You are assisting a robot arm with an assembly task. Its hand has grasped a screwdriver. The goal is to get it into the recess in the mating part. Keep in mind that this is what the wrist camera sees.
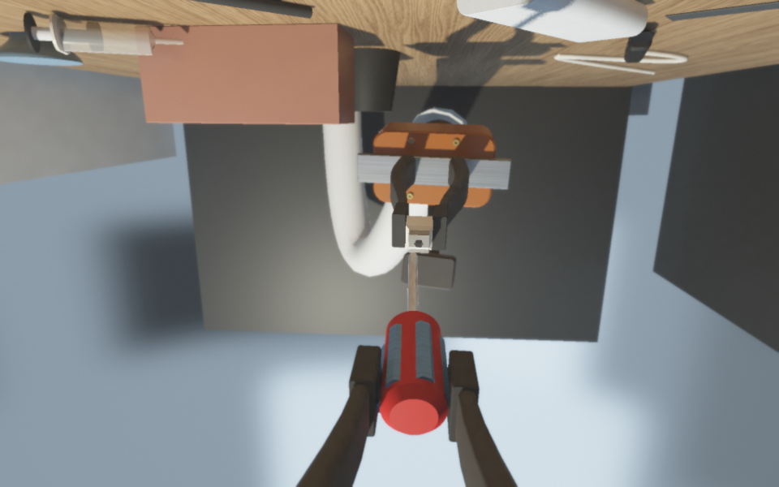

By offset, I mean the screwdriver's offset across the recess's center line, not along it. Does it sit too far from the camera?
Yes.
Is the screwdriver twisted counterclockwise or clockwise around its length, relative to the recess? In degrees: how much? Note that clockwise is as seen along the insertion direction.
Can't tell exactly from this view: probably between 18° clockwise and 12° counterclockwise. A closer look or another angle would help.
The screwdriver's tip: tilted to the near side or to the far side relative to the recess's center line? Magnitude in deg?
1° to the near side
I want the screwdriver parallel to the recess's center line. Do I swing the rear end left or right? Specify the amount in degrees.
2° left
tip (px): (412,255)
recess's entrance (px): (418,243)
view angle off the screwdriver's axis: 27°
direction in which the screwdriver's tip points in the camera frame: [0.04, -0.43, 0.90]
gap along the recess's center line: 10.9 mm
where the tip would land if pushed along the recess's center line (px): (413,246)
